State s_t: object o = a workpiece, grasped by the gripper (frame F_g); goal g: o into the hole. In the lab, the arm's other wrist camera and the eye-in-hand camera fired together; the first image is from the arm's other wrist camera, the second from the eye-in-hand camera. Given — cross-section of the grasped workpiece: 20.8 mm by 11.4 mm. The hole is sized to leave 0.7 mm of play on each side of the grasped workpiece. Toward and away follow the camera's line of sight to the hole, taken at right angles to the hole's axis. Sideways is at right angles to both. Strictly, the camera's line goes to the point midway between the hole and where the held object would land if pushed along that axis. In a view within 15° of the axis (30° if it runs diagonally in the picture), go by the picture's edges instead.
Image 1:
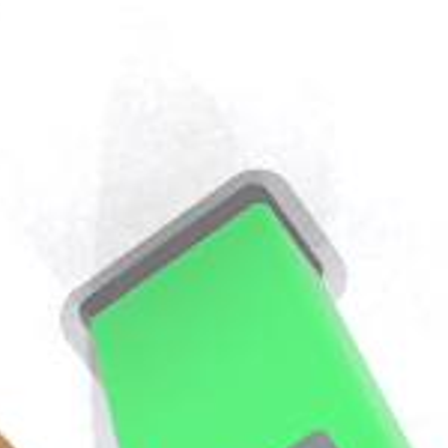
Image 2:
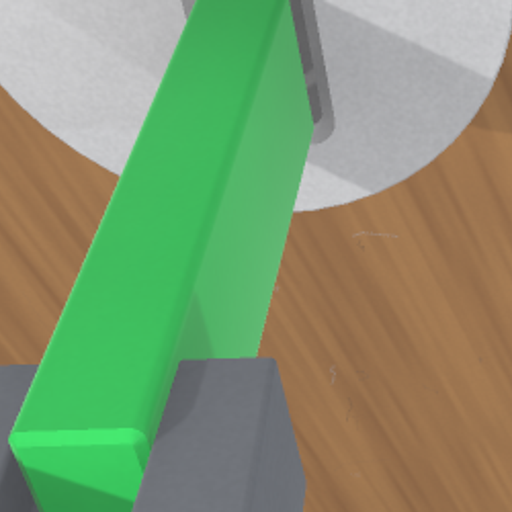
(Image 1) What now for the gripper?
It's lined up and straight, so guide it straight in.
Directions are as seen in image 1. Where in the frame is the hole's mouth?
x=203, y=299
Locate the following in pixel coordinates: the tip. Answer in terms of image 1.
x=204, y=303
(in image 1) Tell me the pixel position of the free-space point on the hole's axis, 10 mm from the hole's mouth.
x=216, y=333
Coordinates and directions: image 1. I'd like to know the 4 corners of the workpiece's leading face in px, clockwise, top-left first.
x=96, y=322, x=258, y=208, x=313, y=284, x=152, y=395
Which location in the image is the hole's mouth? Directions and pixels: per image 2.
x=259, y=57
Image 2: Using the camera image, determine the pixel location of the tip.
x=259, y=61
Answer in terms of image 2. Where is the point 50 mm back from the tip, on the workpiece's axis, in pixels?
x=185, y=283
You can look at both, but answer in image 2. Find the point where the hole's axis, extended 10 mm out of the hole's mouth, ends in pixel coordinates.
x=247, y=94
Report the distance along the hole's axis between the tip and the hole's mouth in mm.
1.1 mm
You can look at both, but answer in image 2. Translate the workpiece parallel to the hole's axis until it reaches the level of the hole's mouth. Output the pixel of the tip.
x=260, y=57
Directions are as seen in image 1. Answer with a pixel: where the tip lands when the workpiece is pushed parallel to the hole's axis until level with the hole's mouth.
x=203, y=299
